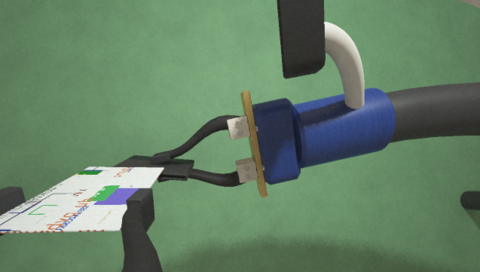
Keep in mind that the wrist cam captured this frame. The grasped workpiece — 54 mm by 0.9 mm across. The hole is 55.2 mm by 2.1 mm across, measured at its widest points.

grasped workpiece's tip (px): (127, 167)
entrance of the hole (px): (148, 175)
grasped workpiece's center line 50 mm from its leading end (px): (93, 194)
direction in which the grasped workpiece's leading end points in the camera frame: [-0.10, -0.35, 0.93]
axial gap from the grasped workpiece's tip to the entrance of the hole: 1 mm
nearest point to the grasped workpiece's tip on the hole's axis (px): (148, 175)
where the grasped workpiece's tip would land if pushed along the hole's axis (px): (127, 167)
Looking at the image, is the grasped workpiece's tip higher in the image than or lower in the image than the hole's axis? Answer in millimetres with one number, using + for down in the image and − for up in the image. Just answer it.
-6
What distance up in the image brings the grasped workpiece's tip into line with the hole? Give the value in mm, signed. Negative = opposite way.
-6
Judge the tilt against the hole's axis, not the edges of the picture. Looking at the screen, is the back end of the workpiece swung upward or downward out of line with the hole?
downward
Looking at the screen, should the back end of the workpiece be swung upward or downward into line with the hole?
upward
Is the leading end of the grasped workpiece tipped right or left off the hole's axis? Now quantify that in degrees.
left, 1 degree
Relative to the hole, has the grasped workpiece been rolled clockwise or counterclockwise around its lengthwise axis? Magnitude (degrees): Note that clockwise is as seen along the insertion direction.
counterclockwise, 4 degrees
